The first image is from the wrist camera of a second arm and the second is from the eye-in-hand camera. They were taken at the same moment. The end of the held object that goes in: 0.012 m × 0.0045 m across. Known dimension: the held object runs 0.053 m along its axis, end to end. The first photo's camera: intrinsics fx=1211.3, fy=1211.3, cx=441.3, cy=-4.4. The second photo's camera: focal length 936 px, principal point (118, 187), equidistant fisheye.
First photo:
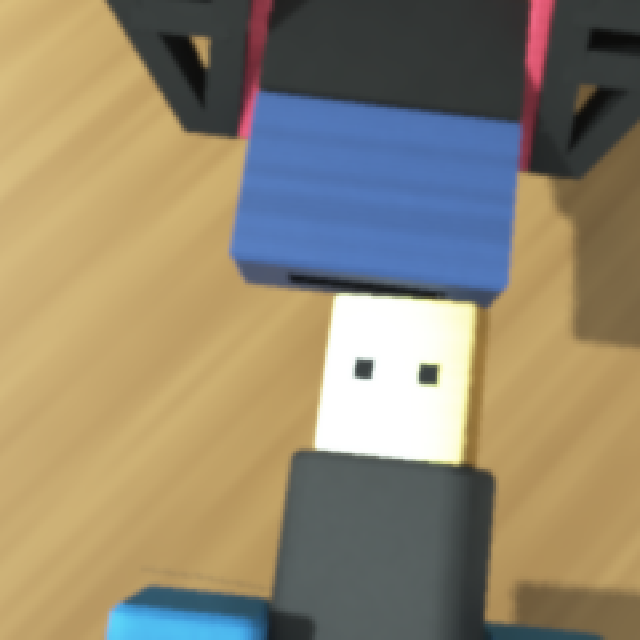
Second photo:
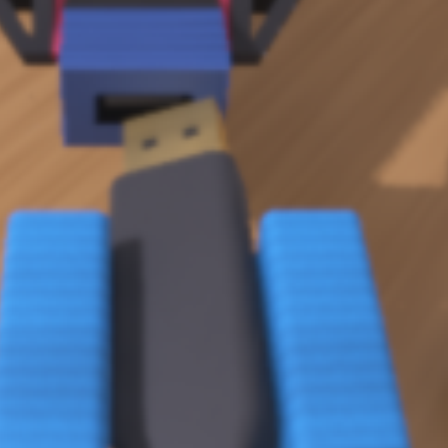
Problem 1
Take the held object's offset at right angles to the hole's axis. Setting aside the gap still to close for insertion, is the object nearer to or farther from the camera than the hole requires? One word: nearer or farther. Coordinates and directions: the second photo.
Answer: farther
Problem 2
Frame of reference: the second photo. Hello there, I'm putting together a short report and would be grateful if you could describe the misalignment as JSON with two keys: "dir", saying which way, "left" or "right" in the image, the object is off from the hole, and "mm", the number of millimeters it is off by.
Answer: {"dir": "right", "mm": 3.7}
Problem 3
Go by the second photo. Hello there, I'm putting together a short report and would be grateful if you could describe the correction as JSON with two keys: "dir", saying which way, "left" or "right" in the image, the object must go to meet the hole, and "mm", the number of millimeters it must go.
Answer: {"dir": "left", "mm": 3.7}
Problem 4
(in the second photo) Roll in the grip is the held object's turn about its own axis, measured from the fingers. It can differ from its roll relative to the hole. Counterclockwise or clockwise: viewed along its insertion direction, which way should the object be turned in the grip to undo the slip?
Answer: It should be turned clockwise in the grip.
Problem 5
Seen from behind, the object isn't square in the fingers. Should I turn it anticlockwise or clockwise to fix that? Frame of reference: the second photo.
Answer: clockwise
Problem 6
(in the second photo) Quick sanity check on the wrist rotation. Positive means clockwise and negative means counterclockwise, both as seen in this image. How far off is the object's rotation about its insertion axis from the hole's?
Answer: -20°
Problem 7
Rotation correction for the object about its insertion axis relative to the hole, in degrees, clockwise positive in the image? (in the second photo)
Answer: +20
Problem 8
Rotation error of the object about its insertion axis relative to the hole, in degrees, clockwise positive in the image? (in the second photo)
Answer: -20
